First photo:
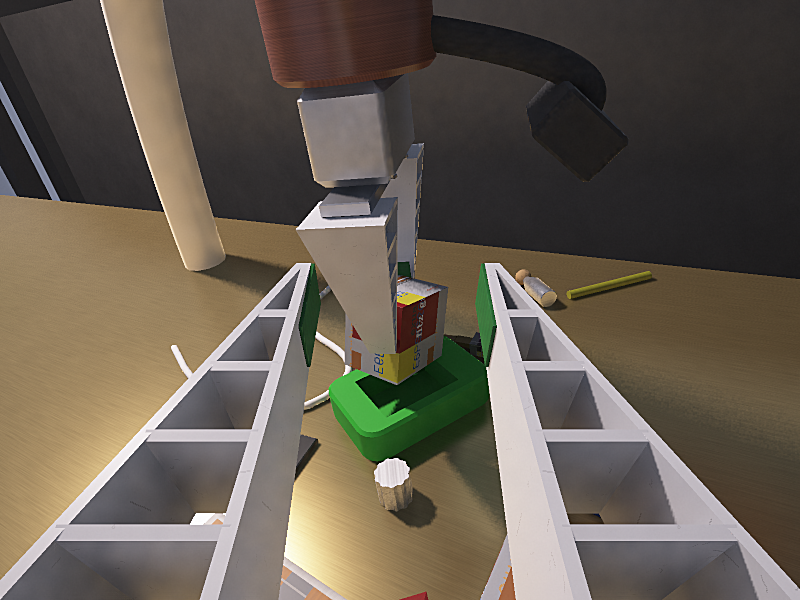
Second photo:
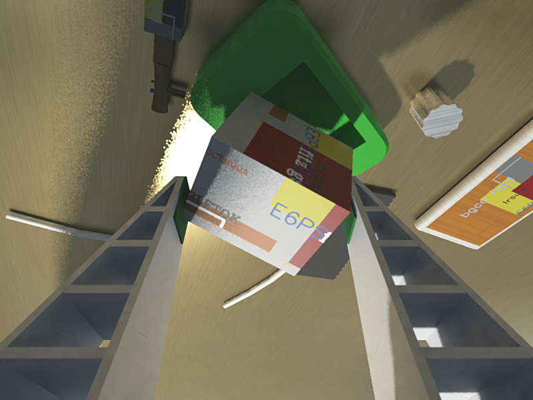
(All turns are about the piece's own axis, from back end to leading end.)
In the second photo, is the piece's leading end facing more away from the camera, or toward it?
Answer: Away

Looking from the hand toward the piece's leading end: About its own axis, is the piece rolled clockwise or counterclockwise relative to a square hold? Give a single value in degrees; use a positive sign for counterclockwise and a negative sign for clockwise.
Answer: -25

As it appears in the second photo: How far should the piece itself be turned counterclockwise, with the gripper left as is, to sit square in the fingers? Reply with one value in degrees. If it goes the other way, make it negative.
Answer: 25

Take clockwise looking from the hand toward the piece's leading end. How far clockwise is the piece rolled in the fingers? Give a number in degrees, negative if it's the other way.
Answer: 25
